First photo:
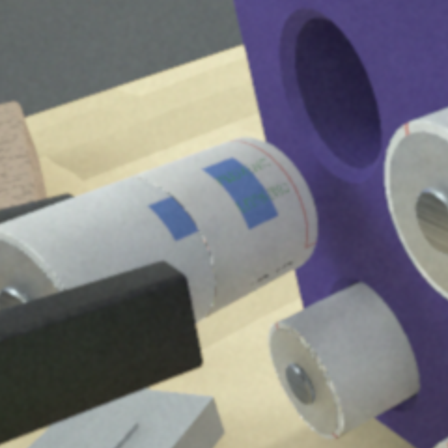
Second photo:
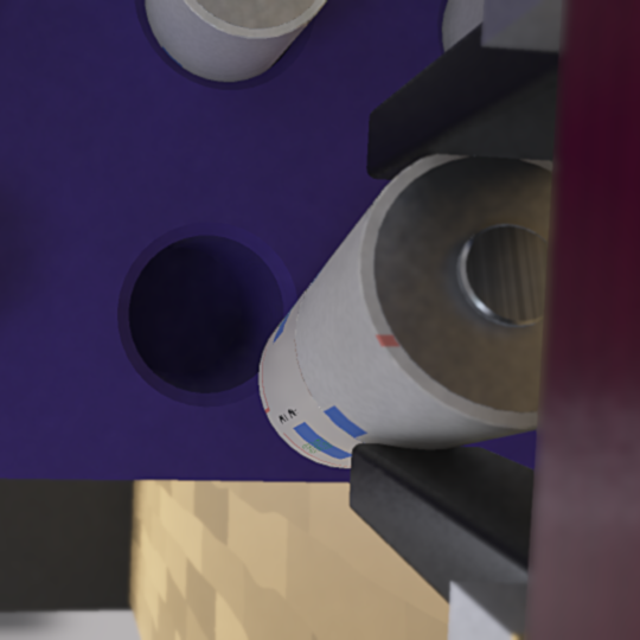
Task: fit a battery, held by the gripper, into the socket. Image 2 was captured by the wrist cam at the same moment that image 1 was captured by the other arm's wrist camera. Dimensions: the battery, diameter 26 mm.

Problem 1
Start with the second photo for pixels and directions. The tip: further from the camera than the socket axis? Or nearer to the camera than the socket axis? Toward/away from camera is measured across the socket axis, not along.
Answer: further
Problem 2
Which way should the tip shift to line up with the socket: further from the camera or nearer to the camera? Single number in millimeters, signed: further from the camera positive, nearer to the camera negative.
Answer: -20.3
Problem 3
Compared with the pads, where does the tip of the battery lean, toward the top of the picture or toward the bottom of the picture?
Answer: down
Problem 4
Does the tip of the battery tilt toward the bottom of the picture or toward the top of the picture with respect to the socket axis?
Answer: down
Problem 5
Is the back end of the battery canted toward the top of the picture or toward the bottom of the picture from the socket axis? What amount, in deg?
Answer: up, 16°
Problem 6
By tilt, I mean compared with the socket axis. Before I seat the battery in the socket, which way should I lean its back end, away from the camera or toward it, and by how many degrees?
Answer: Away from the camera, by 9 degrees.
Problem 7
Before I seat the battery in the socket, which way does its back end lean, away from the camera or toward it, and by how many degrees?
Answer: Toward the camera, by 9 degrees.
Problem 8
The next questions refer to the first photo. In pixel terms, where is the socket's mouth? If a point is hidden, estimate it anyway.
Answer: (328, 98)
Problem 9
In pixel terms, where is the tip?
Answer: (264, 205)
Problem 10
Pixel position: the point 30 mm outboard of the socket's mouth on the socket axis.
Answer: (170, 152)
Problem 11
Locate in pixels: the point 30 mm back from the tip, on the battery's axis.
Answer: (135, 264)
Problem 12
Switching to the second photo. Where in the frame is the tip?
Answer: (341, 382)
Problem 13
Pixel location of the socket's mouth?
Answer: (209, 314)
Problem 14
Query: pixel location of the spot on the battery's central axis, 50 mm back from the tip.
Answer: (506, 277)
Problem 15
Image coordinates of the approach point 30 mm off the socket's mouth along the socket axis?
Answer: (256, 320)
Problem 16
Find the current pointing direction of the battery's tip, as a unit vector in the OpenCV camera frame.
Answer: [-0.06, 0.27, 0.96]
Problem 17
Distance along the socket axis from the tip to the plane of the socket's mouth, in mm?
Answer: 12.0 mm
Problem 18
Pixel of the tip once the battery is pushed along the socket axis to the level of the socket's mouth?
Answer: (315, 374)
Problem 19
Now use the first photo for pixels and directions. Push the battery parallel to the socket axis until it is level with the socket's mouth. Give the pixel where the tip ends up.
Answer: (318, 183)
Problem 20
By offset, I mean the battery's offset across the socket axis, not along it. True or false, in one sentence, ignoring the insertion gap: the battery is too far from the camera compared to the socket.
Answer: True, it is too far from the camera.
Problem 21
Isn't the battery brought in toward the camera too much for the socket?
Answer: No
